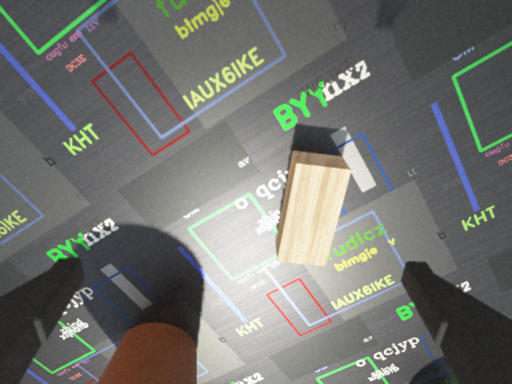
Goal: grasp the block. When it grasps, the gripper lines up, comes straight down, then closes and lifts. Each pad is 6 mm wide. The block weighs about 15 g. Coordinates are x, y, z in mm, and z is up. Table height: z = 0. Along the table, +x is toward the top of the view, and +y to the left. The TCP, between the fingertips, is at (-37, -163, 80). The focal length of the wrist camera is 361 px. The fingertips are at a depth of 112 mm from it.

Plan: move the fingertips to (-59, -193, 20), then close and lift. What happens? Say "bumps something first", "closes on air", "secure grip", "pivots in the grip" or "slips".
closes on air

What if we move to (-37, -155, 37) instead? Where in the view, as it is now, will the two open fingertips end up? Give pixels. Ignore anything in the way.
(109, 200) and (345, 204)

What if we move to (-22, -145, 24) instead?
(87, 156) and (317, 161)
